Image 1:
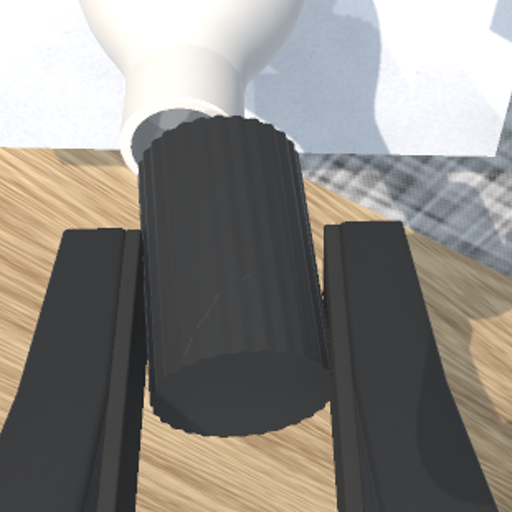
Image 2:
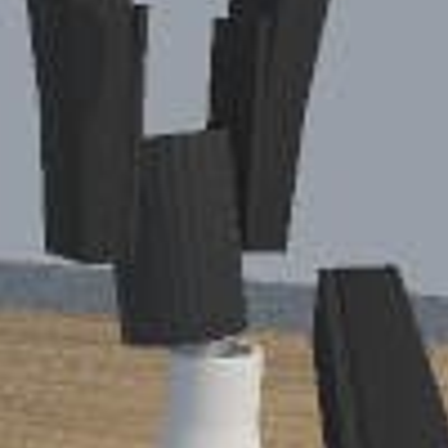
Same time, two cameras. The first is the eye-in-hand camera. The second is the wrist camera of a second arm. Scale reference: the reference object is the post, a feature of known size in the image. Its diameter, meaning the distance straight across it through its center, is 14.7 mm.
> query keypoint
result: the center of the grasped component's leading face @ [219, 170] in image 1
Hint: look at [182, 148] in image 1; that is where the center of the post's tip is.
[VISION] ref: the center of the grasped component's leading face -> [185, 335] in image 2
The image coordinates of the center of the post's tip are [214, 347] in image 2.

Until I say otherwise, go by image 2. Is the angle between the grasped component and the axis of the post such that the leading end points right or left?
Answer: Right
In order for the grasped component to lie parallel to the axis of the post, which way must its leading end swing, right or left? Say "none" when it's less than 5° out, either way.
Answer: Left
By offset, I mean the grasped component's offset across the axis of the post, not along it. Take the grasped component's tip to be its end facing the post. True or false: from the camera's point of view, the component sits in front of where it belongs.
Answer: True
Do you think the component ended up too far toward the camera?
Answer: Yes
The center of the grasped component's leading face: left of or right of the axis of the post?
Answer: Left
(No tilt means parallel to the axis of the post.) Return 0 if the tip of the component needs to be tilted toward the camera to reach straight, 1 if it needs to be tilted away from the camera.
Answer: 1
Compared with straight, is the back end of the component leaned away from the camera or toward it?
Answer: Away from the camera
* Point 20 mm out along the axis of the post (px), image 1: [174, 273]
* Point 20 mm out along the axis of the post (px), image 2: [222, 216]
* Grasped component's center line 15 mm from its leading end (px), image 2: [174, 236]
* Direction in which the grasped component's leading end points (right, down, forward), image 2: [0.11, 0.98, 0.14]
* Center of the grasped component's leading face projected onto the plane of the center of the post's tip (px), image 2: [184, 347]
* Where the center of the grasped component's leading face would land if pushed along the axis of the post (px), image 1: [219, 159]
